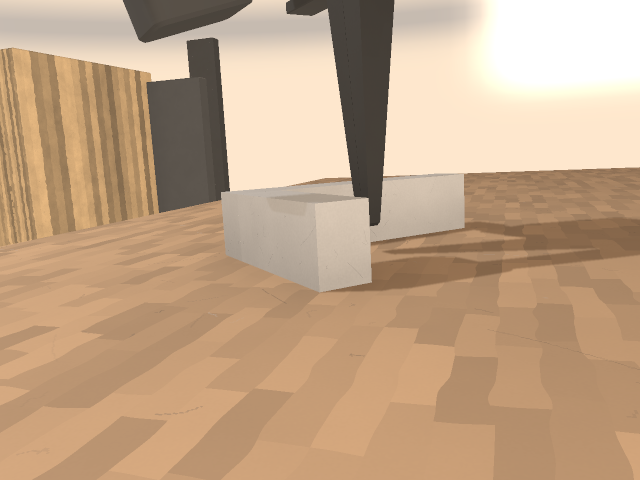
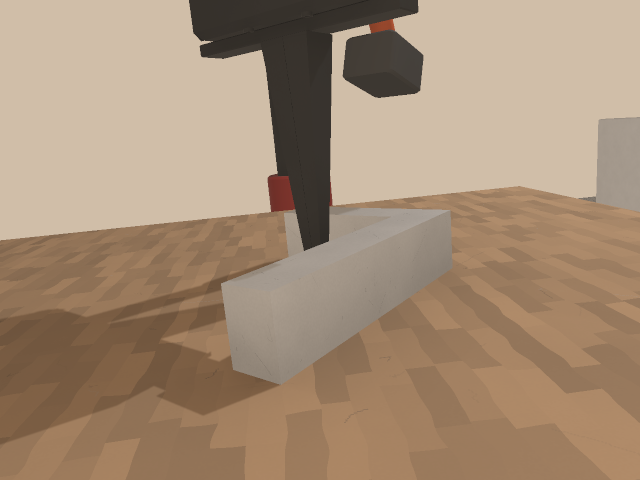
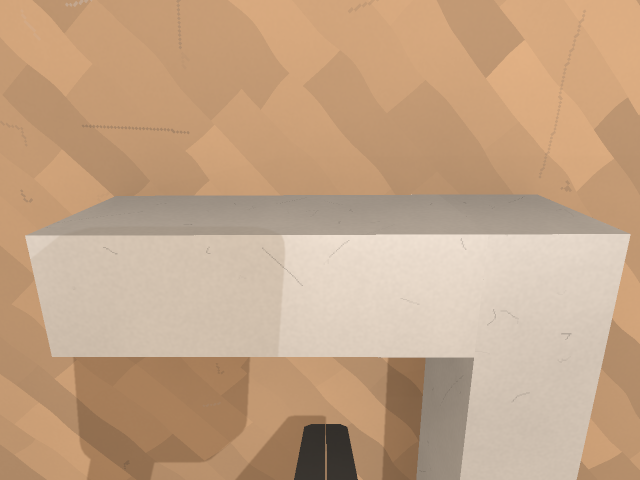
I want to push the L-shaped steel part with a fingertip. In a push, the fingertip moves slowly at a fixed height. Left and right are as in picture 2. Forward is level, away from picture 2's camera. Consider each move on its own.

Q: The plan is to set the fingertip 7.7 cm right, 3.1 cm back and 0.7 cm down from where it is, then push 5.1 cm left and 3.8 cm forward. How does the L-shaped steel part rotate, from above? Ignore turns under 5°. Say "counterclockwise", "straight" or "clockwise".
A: counterclockwise

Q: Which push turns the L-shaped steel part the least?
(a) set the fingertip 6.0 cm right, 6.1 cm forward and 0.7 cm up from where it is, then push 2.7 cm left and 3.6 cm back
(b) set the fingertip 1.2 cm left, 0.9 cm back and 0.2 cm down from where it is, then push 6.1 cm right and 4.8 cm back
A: (a)

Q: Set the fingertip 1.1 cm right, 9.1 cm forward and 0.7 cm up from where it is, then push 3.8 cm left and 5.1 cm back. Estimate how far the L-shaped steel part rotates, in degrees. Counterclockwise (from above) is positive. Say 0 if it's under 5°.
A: 22

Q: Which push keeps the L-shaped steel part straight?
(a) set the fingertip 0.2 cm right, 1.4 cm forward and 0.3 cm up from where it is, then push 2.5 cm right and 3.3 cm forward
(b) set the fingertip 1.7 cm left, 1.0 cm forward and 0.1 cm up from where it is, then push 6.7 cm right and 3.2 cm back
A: (b)

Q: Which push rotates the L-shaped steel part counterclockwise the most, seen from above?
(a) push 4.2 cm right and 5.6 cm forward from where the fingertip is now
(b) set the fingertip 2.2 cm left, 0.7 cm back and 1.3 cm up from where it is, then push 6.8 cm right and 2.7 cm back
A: (b)

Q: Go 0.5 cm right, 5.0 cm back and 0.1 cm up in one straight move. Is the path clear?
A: No

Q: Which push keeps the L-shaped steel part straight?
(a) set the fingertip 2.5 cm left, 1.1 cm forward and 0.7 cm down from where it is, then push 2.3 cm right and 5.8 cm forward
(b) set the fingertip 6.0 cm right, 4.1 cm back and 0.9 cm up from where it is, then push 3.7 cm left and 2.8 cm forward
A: (b)

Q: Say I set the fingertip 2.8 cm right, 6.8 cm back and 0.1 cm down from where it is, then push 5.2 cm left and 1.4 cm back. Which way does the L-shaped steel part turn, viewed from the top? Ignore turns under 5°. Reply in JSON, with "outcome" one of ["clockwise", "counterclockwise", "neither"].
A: {"outcome": "clockwise"}

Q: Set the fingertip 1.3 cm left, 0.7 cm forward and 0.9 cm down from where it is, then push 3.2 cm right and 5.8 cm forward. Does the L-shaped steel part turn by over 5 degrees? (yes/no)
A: yes
